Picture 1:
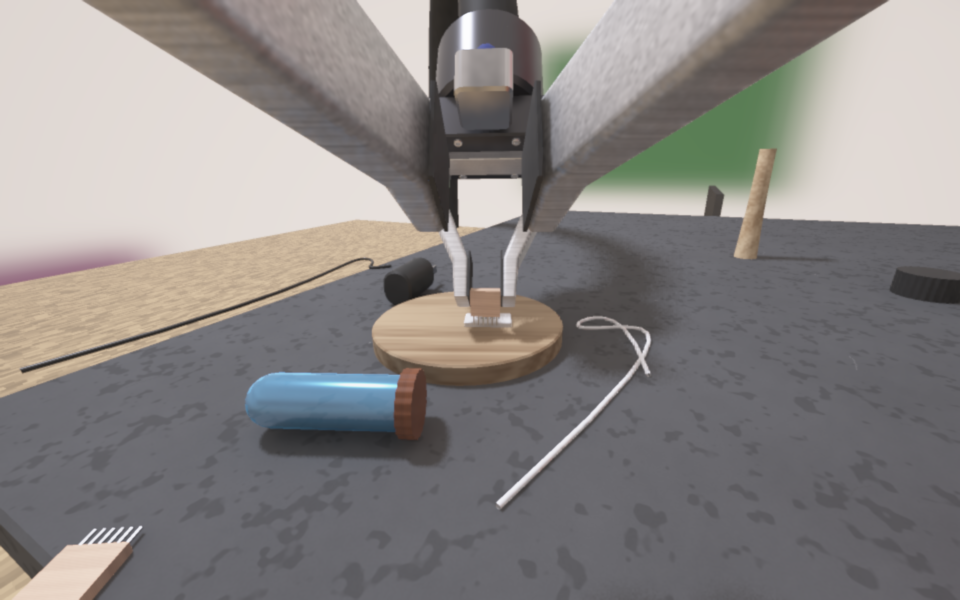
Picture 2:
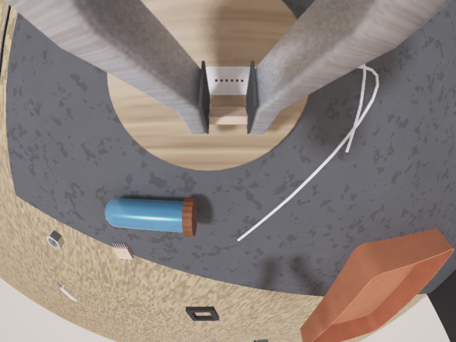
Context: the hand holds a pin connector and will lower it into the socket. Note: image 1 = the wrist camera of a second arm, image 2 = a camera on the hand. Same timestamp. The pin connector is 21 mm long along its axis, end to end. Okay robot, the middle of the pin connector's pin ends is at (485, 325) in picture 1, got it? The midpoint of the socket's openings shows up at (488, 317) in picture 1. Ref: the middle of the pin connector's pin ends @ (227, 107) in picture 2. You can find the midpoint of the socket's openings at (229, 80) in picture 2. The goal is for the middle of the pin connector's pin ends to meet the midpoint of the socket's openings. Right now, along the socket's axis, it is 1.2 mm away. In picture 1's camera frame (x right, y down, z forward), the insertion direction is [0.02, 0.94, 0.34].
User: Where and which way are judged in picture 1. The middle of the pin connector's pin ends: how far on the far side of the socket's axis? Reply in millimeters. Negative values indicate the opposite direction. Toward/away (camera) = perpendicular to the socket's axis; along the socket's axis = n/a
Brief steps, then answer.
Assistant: Tip at (485, 325), socket at (488, 317)
Gap along the axis ≈ 1.2 mm
Pushed straight in, it lands at (485, 326)
Its miss has a component of 9.1 px towards the camera
Scale that way ≈ 0.68 px/mm
Offset = 9.1 / 0.68 = 13.4 mm
Answer: -13.4
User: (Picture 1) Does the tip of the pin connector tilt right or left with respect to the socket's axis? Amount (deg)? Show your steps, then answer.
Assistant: Tip at (485, 325)
20 mm back along its center line: (485, 291)
If it were straight, that would be at (484, 291)
The difference has a component of 0.5 px right
At about 1.86 px/mm, that's 0.5 / 1.86 = 0.3 mm
Its back end leans asin(0.3 / 20) = 1° that way, so its tip points left
Answer: Left, 1 deg
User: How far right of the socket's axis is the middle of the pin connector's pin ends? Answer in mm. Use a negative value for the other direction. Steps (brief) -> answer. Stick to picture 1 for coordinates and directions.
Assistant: Tip at (485, 325), socket at (488, 317)
Gap along the axis ≈ 1.2 mm
Pushed straight in, it lands at (485, 326)
Its miss has a component of 2.8 px left
Scale that way ≈ 1.74 px/mm
Offset = 2.8 / 1.74 = 1.6 mm
Answer: -1.6
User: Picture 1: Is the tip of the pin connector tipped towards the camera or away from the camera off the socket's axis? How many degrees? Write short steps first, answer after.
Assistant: If it were straight, the pin connector would be seen about 67° from end-on
It's seen about 63° from end-on
Its back end leans 67 - 63 = 4° towards the camera, so its tip points away from the camera
Answer: Away, 4 deg
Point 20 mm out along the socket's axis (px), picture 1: (487, 285)
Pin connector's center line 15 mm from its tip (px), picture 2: (227, 116)
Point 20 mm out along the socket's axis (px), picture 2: (229, 84)
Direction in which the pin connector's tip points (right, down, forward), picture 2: [-0.02, -0.53, 0.85]
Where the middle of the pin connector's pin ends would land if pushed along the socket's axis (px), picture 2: (227, 106)
